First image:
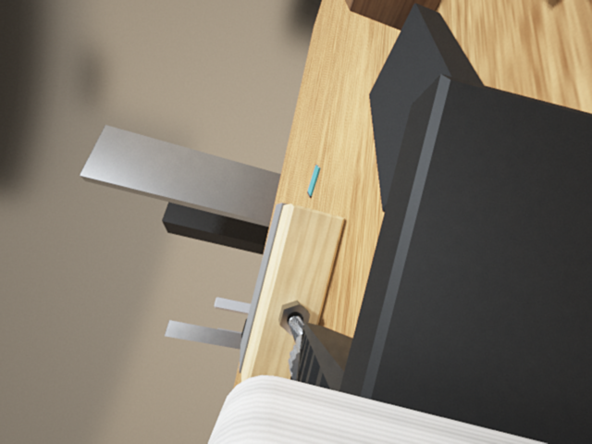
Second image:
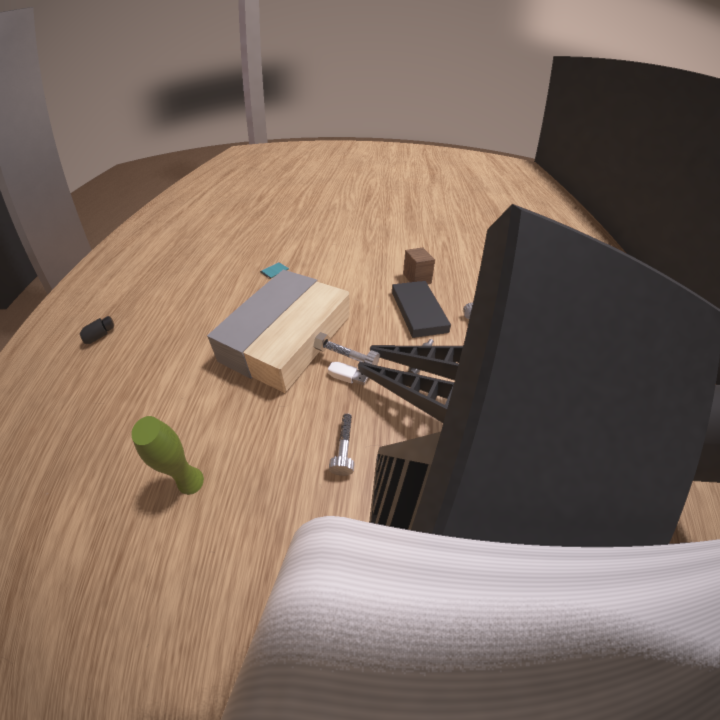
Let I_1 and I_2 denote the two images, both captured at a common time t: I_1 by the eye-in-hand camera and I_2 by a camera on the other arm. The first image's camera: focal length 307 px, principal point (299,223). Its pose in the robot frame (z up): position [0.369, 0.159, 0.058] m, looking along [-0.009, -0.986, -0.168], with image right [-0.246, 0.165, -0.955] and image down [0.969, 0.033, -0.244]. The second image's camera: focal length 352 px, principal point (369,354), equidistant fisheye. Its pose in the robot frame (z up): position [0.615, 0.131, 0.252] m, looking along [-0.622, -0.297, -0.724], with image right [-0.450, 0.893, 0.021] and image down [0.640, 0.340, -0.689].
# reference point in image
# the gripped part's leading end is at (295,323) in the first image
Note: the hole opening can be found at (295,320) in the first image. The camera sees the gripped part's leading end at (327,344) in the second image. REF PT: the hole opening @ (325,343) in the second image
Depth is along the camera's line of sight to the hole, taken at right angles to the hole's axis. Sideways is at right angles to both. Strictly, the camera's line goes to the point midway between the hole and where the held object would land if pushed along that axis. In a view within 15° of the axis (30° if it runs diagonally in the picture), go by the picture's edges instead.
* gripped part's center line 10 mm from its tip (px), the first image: (298,329)
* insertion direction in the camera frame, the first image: [-0.17, -0.03, 0.99]
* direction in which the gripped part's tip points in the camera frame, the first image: [-0.16, -0.03, 0.99]
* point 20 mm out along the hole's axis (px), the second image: (343,350)
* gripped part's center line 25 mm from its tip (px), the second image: (350,353)
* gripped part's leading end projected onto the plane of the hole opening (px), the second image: (325,343)
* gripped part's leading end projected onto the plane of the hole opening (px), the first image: (294,321)
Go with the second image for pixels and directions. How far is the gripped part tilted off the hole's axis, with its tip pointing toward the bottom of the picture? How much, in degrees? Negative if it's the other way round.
0
